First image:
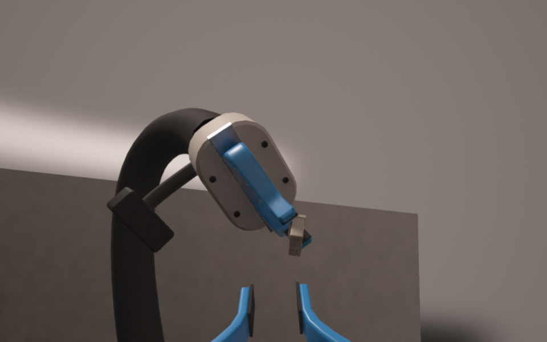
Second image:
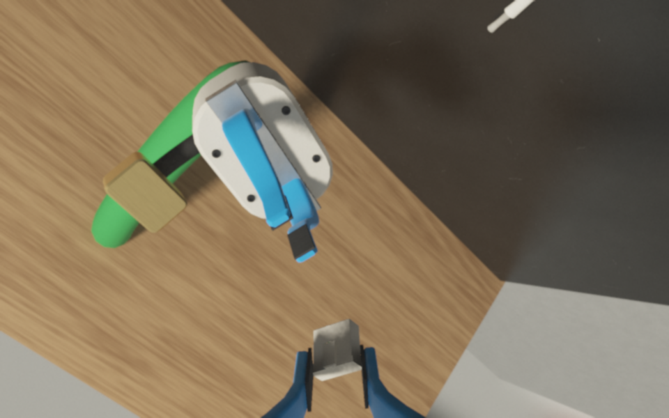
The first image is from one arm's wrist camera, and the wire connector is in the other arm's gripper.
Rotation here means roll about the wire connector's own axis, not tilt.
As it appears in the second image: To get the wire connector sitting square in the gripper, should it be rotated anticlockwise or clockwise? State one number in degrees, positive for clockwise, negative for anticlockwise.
30.4

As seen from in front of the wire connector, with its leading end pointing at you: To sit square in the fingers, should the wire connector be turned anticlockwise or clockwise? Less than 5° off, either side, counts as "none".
anticlockwise
